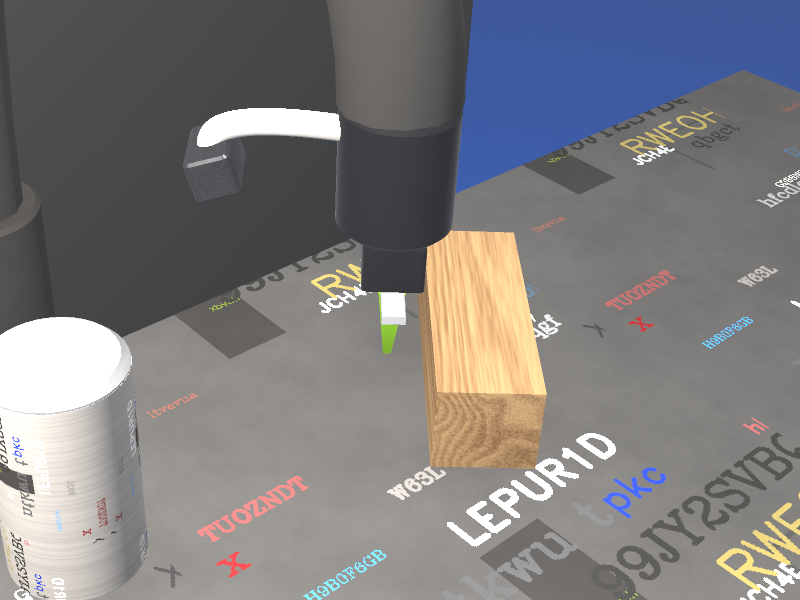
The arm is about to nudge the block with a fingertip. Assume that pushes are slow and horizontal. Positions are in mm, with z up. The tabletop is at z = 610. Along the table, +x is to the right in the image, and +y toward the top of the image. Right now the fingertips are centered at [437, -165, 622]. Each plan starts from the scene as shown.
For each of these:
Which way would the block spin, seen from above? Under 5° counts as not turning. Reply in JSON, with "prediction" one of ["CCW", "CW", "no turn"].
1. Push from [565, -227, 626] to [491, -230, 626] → {"prediction": "CW"}
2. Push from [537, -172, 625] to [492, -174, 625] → {"prediction": "no turn"}
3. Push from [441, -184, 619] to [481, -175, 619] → {"prediction": "no turn"}
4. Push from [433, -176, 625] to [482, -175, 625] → {"prediction": "no turn"}
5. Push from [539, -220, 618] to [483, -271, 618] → {"prediction": "CW"}
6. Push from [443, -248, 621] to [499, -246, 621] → {"prediction": "CCW"}
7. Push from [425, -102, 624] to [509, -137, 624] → {"prediction": "CW"}
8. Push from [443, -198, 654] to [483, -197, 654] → {"prediction": "CCW"}
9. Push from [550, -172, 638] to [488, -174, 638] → {"prediction": "no turn"}
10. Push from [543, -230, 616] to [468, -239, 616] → {"prediction": "CW"}
